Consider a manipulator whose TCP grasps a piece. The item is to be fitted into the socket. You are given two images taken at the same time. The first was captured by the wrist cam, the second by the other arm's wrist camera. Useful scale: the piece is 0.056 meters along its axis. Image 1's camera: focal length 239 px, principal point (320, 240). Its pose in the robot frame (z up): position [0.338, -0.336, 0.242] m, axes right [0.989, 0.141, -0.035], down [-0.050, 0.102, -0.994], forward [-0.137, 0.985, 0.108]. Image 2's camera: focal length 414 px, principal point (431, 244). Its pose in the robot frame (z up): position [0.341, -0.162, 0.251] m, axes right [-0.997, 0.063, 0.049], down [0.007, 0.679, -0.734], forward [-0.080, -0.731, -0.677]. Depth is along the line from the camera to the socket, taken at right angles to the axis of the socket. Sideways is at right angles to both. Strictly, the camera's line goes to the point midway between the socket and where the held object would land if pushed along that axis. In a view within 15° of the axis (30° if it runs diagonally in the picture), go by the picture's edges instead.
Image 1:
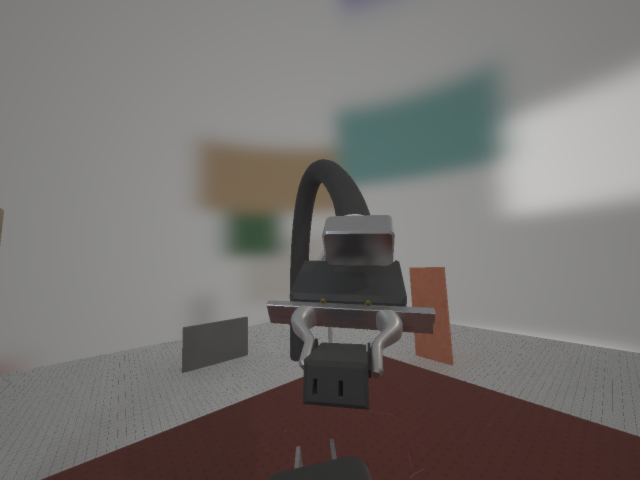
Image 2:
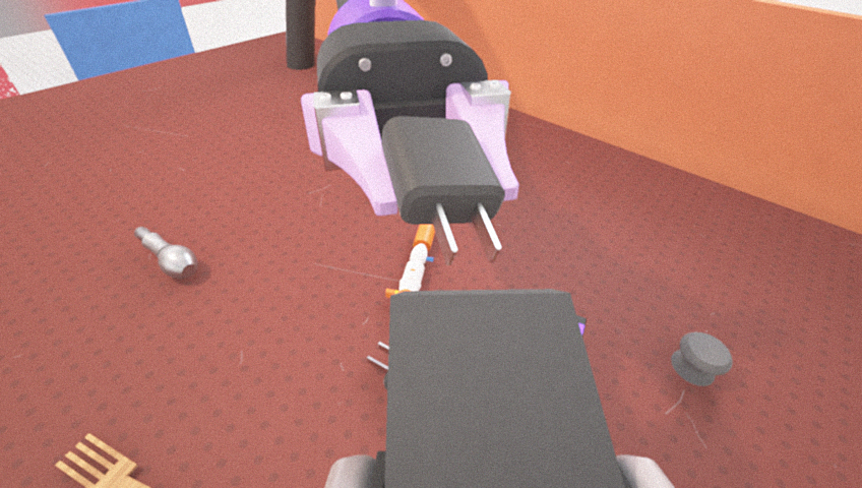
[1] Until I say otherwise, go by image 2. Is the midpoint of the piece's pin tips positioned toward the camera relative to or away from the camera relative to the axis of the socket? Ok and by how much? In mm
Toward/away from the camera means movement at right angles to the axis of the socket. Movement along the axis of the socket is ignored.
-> Away, 14.0 mm

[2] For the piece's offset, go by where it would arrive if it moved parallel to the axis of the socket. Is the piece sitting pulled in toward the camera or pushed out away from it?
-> Pushed out away from the camera, 14.0 mm.

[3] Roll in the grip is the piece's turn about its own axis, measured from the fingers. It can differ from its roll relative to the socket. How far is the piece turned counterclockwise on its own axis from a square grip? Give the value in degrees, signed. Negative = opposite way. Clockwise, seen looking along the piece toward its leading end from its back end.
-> 10

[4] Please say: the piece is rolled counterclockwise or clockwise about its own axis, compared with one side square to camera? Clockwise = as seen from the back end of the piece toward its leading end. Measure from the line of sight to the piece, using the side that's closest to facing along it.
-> Counterclockwise

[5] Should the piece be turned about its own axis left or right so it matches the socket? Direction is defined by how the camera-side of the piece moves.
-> Left
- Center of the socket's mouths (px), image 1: (327, 387)
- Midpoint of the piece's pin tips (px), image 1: (316, 451)
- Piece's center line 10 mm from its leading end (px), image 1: (317, 470)
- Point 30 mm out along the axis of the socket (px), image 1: (316, 414)
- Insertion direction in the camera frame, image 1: [0.17, 0.26, 0.95]
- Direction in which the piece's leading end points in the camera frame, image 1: [-0.04, 0.23, 0.97]
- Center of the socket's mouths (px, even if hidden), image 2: (489, 313)
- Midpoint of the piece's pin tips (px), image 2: (474, 257)
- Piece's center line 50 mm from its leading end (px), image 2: (430, 145)
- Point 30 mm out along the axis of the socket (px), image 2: (474, 206)
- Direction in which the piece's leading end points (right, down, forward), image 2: [0.24, 0.75, -0.62]
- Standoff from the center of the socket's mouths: 24.6 mm
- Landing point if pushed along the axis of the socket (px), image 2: (484, 342)
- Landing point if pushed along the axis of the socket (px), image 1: (325, 421)

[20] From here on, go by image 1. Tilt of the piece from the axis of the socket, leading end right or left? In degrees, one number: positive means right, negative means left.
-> -12

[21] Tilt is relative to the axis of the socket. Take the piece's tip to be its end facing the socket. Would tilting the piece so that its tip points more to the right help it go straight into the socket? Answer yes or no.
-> yes
